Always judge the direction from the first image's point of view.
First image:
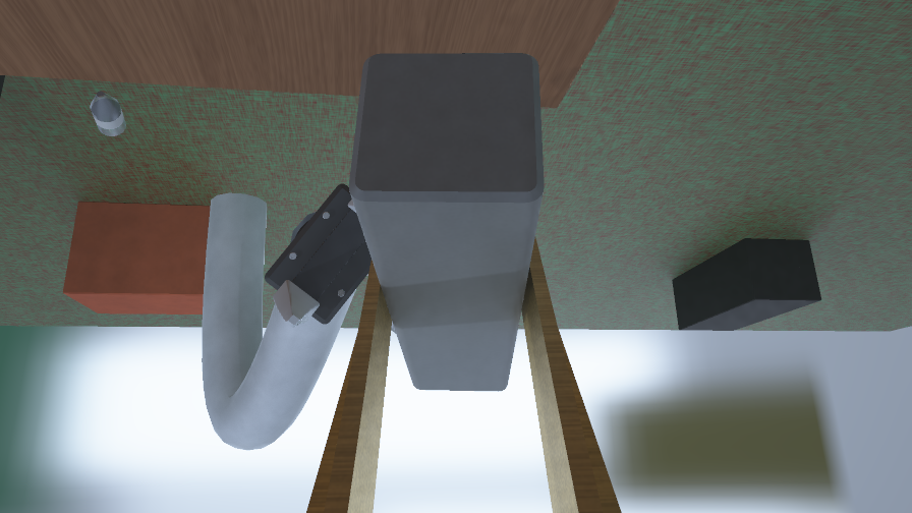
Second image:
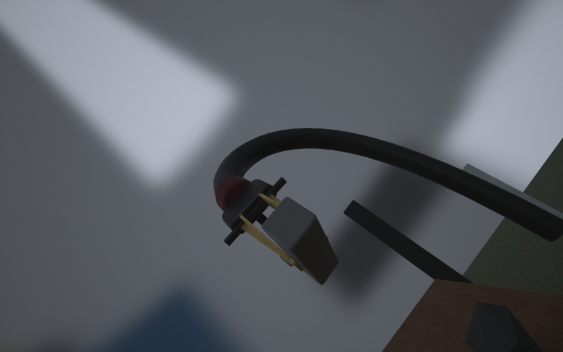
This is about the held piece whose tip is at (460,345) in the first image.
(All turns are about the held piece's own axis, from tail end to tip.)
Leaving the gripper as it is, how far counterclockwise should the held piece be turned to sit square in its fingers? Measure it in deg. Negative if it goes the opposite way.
3
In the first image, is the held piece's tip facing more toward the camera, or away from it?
away
